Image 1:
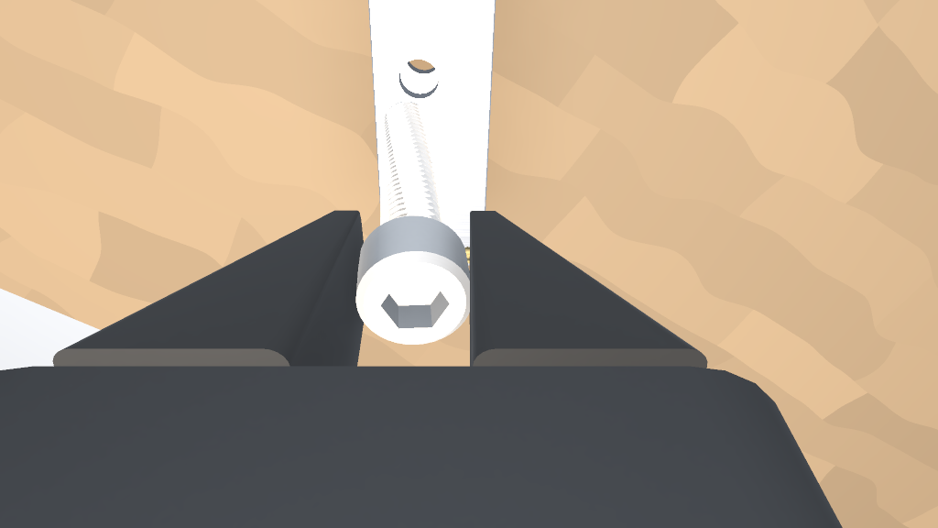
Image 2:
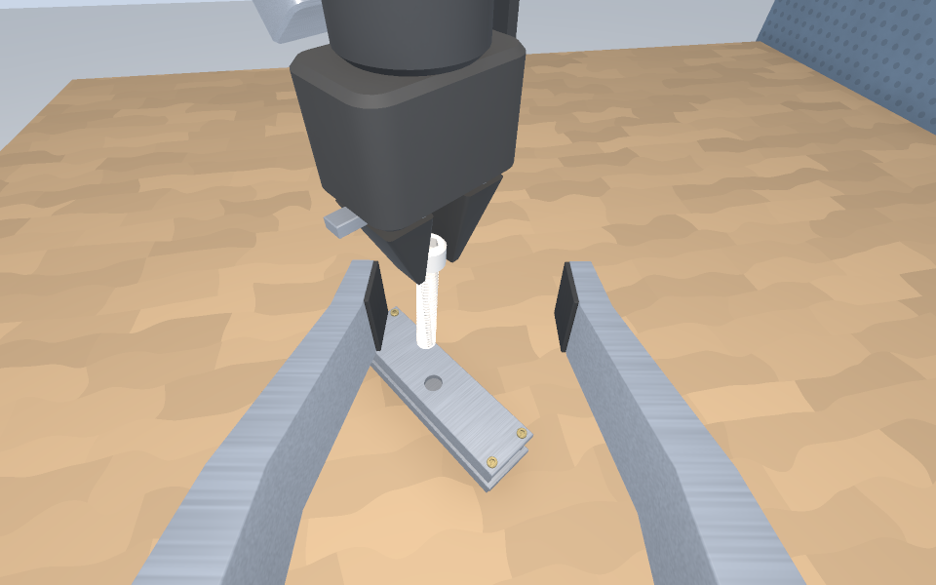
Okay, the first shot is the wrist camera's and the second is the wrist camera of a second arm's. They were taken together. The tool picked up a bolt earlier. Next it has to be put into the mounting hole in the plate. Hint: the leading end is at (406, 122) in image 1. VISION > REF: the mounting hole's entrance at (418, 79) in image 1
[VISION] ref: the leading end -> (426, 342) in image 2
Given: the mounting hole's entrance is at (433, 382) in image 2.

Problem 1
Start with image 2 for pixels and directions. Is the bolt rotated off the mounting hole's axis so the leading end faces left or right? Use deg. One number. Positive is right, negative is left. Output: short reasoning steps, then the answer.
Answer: Leading end at (426, 342)
50 mm back along its center line: (427, 283)
If it were straight, that would be at (420, 287)
The difference has a component of 6.7 px right
At about 1.88 px/mm, that's 6.7 / 1.88 = 3.6 mm
Its tail end leans asin(3.6 / 50) = 4° that way, so its leading end points left
Final answer: -4

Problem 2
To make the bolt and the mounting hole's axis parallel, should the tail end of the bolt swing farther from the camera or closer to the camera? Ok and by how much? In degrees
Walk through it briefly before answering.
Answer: Leading end at (426, 342)
50 mm back along its center line: (427, 283)
If it were straight, that would be at (420, 287)
The difference has a component of 4.3 px farther from the camera
At about 1.37 px/mm, that's 4.3 / 1.37 = 3.1 mm
Its tail end leans asin(3.1 / 50) = 4° that way, so its leading end points closer to the camera
Final answer: closer, 4°

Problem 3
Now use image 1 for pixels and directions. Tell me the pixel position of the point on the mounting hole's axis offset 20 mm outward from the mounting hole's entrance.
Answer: (414, 101)

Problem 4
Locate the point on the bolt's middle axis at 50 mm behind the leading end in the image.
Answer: (411, 219)

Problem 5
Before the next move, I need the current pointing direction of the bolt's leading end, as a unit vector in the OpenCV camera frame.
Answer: [-0.10, -0.56, 0.83]

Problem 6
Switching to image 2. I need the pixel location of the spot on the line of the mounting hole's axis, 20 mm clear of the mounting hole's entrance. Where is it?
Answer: (432, 367)

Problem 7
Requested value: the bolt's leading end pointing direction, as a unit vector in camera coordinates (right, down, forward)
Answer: [-0.08, 0.72, 0.69]

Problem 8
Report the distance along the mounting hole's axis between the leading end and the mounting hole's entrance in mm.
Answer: 45.3 mm

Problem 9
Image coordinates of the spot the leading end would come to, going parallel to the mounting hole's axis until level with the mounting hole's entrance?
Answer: (429, 379)

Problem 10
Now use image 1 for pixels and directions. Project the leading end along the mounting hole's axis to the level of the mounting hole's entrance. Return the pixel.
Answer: (417, 67)

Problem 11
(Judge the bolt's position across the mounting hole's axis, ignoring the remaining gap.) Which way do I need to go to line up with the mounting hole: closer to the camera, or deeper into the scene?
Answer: Deeper into the scene.
